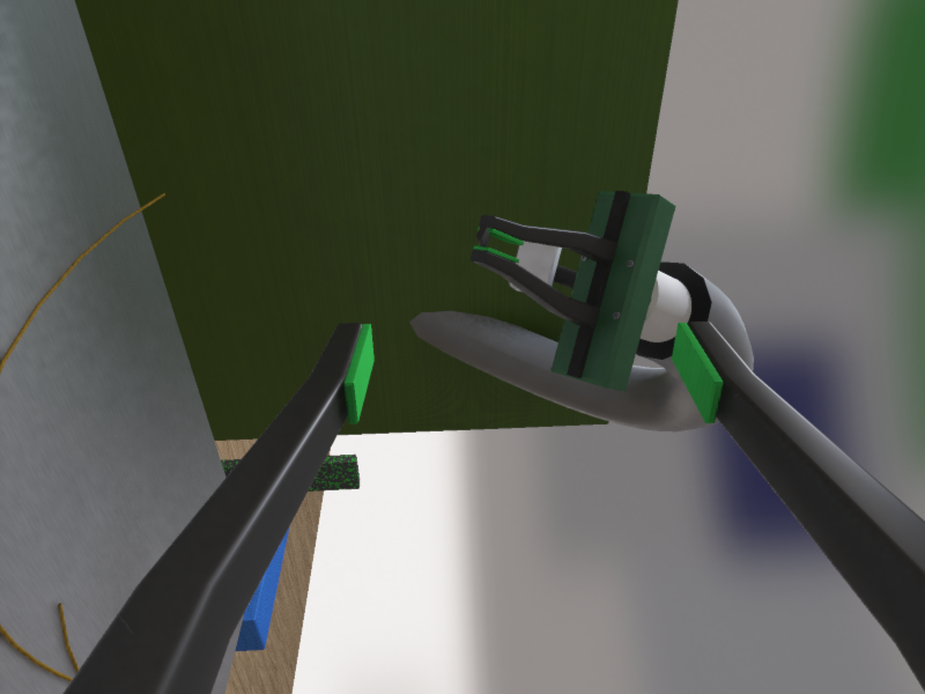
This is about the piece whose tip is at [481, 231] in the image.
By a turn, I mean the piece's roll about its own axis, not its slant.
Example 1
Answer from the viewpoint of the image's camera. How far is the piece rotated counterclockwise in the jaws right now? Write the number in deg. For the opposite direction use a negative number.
-11

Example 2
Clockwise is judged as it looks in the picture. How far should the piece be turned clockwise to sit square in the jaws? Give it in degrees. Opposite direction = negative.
-11

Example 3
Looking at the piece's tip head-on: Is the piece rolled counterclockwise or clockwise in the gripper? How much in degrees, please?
Clockwise, 11°

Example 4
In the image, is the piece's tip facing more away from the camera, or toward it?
Toward
